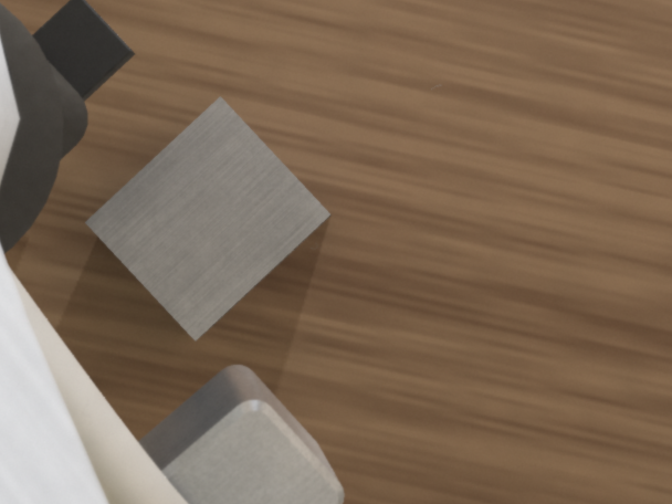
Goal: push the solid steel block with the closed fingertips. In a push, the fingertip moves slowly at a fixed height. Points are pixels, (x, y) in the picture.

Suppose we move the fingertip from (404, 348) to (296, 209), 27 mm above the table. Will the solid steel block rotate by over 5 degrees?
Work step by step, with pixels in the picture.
In the picture, it goes mostly up.
The center of mass is at (212, 218).
The push's line passes right of the center of mass.
Pushing up, right of the center of mass, turns it counterclockwise.
Answer: Yes
